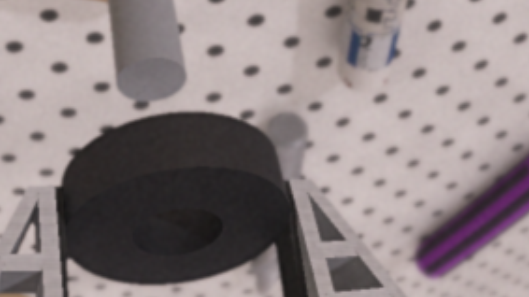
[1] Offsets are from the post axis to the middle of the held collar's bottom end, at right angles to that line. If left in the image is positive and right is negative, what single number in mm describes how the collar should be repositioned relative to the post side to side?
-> +1 mm

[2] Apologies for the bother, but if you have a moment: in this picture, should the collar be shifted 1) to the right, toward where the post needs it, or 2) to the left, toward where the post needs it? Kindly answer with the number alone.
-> 2

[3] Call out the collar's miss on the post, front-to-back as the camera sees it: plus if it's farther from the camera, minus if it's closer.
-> -2 mm

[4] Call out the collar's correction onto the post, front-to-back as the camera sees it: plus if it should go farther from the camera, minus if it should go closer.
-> +2 mm

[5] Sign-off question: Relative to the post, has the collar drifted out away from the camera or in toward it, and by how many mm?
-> In toward the camera, 2 mm

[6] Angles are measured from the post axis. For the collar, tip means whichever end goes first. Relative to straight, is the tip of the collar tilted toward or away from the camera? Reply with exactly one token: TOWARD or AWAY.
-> AWAY

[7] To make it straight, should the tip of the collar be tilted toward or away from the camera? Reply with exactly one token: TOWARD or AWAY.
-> TOWARD

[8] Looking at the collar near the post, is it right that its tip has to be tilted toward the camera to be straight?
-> Yes
